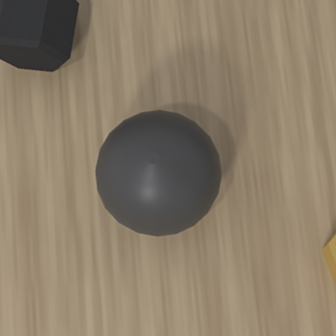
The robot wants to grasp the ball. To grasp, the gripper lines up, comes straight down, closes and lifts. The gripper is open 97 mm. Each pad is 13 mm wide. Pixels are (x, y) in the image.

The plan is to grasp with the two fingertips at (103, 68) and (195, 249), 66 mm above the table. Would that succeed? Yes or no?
No
